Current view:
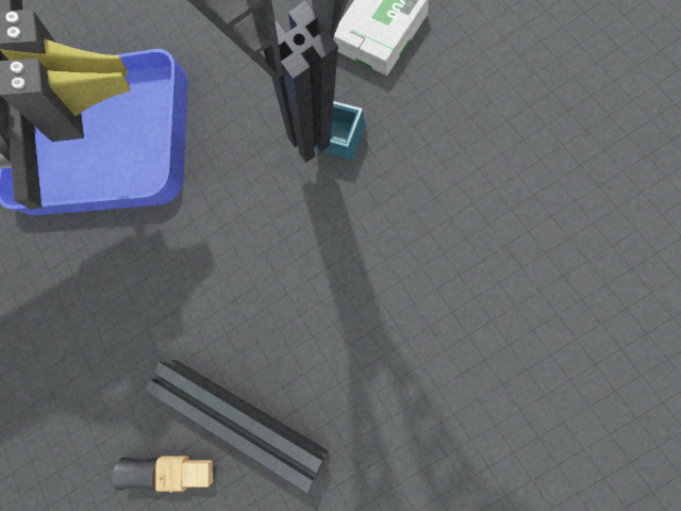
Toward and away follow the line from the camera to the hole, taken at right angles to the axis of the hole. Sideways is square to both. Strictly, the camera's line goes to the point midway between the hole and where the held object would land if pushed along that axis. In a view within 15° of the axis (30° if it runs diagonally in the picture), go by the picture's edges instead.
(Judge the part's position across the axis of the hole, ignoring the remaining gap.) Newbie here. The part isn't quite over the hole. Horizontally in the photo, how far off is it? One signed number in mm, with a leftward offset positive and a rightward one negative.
+21.6 mm
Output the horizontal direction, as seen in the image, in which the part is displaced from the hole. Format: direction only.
left
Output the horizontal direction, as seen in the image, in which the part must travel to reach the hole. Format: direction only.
right
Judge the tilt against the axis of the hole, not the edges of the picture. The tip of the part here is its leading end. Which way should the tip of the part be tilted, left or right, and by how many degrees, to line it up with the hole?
Right, 8 degrees
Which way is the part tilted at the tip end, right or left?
Left
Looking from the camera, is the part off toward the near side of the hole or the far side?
Near side
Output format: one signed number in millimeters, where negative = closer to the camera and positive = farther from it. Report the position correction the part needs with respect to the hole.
6.8
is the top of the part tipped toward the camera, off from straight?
yes
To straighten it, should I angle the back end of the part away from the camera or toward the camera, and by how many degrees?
Away from the camera, 13 degrees
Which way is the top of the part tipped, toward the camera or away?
toward
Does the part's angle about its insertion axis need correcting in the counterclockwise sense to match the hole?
Yes.
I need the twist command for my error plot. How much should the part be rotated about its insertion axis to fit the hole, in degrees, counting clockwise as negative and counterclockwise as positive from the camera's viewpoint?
33°
